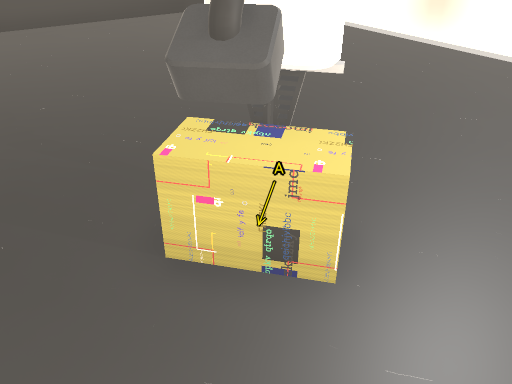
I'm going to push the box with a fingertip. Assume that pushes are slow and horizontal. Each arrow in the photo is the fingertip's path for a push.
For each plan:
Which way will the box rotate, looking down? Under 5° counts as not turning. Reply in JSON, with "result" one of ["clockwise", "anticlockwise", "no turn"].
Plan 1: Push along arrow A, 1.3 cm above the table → {"result": "no turn"}
